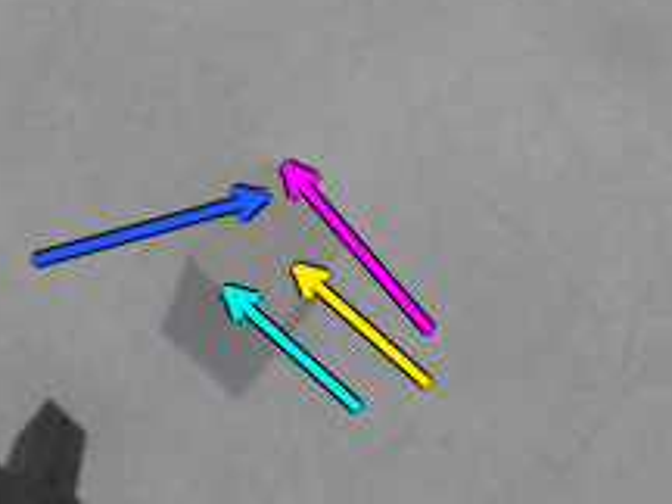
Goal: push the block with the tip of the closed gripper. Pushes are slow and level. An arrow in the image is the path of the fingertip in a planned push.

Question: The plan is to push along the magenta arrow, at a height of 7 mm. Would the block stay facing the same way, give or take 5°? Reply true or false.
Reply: false
